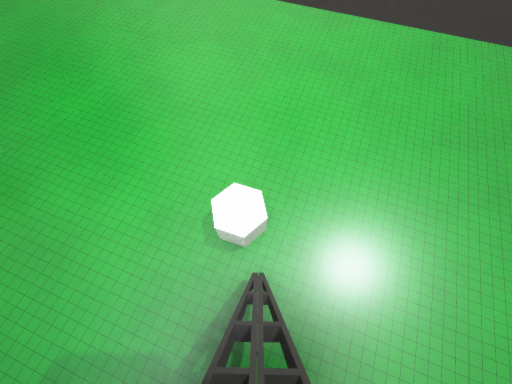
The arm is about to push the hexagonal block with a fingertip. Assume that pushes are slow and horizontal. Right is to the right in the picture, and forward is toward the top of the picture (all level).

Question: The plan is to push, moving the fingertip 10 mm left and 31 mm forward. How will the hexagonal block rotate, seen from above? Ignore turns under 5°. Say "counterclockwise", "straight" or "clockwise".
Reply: straight

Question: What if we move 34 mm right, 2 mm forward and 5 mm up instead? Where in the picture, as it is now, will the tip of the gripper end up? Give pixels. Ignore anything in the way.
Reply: (307, 270)
